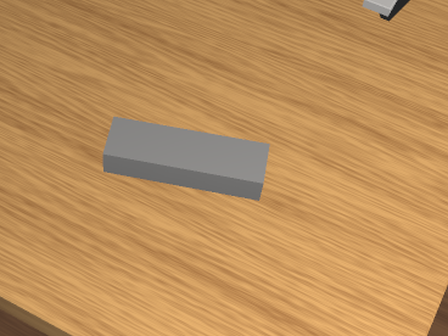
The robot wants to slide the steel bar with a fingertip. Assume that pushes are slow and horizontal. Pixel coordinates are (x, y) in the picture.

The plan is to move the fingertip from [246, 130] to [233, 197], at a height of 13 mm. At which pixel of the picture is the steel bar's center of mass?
[185, 158]

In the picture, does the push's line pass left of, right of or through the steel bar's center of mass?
Right of it

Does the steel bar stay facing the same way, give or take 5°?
No.
